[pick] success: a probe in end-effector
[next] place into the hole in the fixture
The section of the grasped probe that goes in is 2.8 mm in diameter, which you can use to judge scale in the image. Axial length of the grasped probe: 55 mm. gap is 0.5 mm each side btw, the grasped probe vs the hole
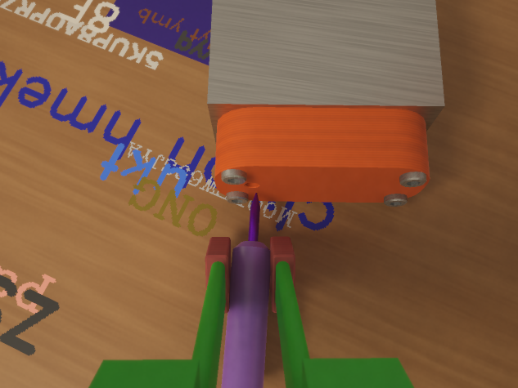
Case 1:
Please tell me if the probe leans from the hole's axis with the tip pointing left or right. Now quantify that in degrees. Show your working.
Tip at (256, 192)
50 mm back along its center line: (243, 377)
If it were straight, that would be at (252, 378)
The difference has a component of 9.5 px left
At about 3.93 px/mm, that's 9.5 / 3.93 = 2.4 mm
Its rear end leans asin(2.4 / 50) = 3° that way, so its tip points right
So: 3 degrees right
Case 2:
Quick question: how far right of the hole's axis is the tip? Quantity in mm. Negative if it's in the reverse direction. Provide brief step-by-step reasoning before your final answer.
Tip at (256, 192), hole at (251, 185)
Gap along the axis ≈ 0.2 mm
Pushed straight in, it lands at (256, 192)
Its miss has a component of 4.7 px right
Scale that way ≈ 3.62 px/mm
Offset = 4.7 / 3.62 = 1.3 mm
So: 1.3
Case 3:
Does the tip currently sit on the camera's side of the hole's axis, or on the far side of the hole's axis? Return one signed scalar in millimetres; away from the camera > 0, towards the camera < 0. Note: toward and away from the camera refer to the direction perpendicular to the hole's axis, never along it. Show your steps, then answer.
Tip at (256, 192), hole at (251, 185)
Gap along the axis ≈ 0.2 mm
Pushed straight in, it lands at (256, 192)
Its miss has a component of 6.8 px away from the camera
Scale that way ≈ 1.19 px/mm
Offset = 6.8 / 1.19 = 5.7 mm
So: 5.7
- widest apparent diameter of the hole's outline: 14 px
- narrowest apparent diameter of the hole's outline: 5 px
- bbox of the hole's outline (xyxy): [244, 183, 258, 187]
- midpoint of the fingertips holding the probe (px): (250, 262)
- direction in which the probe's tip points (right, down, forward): [0.07, -0.96, 0.28]
